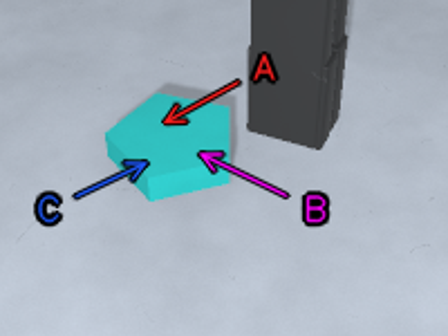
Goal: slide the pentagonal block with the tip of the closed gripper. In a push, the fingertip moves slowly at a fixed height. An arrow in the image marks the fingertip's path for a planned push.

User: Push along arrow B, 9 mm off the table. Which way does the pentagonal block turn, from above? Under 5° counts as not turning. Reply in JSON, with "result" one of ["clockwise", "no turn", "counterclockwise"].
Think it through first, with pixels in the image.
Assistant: The push goes from [286, 195] to [201, 154].
In the image, it goes mostly left.
The center of mass is at [174, 144].
The push's line passes through the center of mass.
Pushing left, through the center of mass, slides it with almost no turn.
Answer: {"result": "no turn"}
